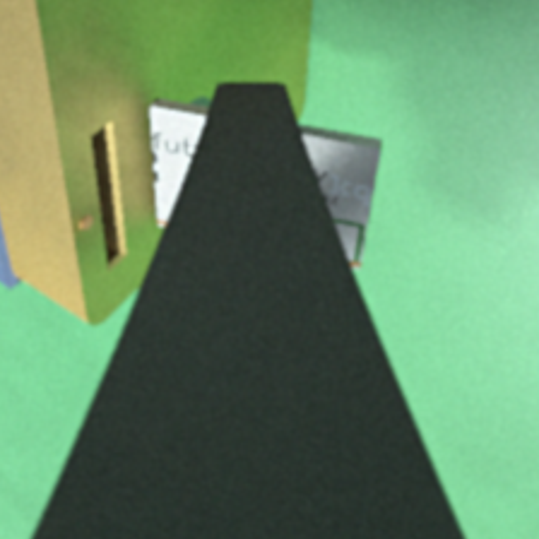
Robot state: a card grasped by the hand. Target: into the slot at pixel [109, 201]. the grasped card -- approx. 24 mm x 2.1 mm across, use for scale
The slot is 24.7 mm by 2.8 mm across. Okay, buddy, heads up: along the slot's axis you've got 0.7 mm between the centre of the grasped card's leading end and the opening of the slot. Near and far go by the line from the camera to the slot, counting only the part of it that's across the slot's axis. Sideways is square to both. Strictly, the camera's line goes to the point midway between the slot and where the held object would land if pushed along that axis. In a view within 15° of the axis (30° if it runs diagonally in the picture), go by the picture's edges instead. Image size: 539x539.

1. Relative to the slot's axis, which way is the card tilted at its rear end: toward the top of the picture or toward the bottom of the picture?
up
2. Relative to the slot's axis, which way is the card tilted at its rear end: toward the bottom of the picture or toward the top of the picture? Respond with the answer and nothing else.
up
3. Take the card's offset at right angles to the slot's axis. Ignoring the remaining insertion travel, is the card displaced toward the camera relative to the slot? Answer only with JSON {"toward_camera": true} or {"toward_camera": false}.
{"toward_camera": false}
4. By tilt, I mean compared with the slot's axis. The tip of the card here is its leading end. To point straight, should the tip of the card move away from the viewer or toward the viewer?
away
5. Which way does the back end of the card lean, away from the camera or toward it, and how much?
Away from the camera, 13 degrees.
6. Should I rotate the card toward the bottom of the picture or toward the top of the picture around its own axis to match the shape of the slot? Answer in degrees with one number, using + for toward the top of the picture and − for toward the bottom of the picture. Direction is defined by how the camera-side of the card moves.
2
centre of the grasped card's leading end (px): (156, 164)
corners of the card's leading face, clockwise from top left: (154, 97), (162, 215), (157, 225), (149, 106)
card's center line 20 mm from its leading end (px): (287, 191)
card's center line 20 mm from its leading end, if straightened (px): (270, 221)
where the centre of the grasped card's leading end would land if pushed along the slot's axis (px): (152, 163)
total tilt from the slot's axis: 19 degrees
